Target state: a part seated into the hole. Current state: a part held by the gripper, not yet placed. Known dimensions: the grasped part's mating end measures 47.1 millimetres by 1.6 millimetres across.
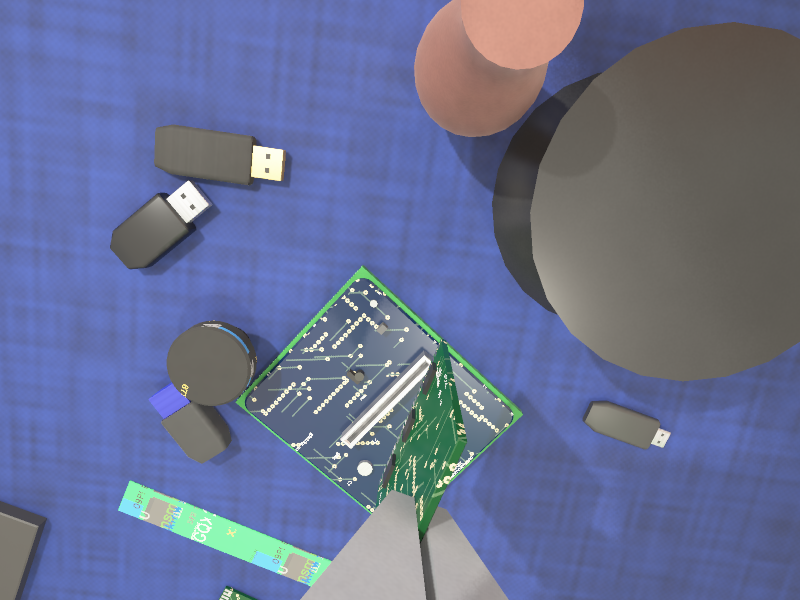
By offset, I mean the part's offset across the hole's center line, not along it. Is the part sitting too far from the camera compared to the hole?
No
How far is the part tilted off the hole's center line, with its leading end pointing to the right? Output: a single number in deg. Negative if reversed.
+1
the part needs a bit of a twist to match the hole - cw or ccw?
cw
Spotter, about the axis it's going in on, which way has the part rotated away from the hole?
Counterclockwise
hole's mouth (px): (387, 403)
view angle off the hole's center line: 23°
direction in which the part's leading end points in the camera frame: [0.02, -0.19, 0.98]
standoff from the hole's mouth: 63.7 mm
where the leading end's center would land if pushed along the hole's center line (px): (409, 346)
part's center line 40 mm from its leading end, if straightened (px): (414, 490)
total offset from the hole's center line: 26.4 mm
